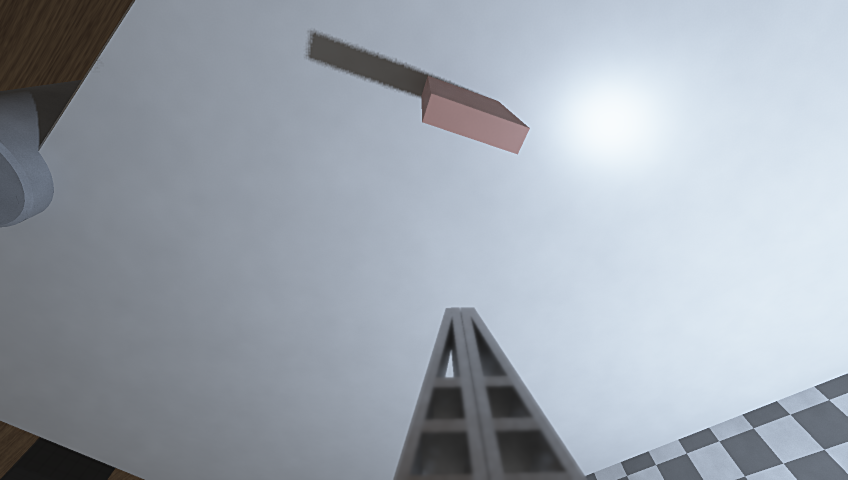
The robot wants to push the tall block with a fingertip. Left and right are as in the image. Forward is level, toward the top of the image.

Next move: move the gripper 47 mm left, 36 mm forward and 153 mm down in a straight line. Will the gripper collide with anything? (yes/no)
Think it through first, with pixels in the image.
Path of the gripper's tip: [459, 323] to [355, 93]
Height above the table: 192 mm to 39 mm
Nothing is in the way.
Answer: no
